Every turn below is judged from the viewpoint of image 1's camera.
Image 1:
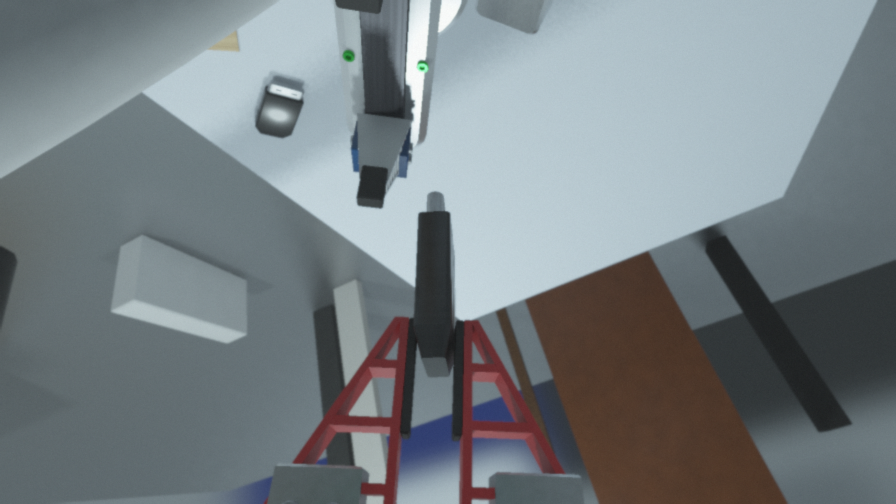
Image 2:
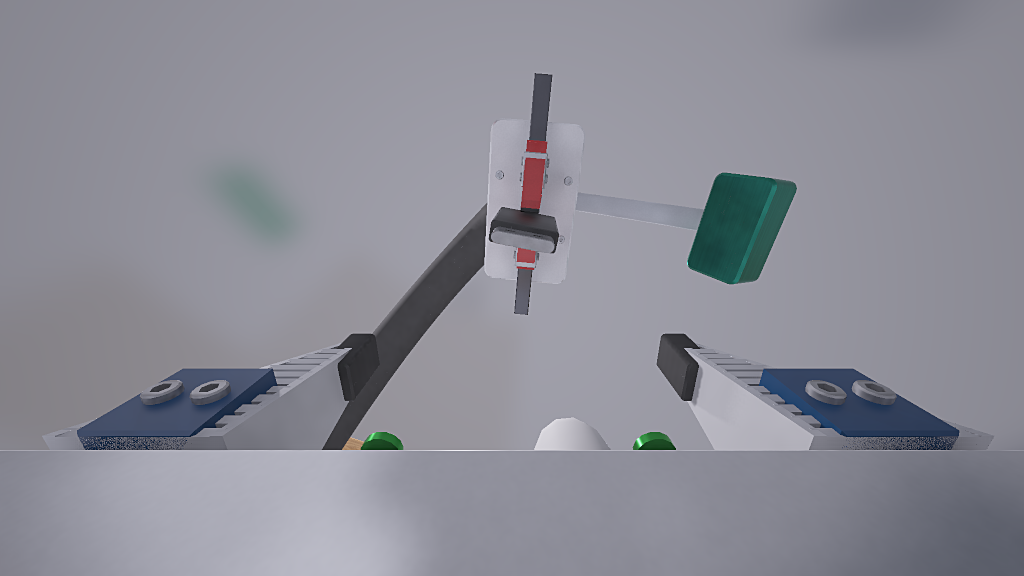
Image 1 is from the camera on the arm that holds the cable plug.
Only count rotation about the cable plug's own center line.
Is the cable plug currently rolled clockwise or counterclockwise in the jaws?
counterclockwise
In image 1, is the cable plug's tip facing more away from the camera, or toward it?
away
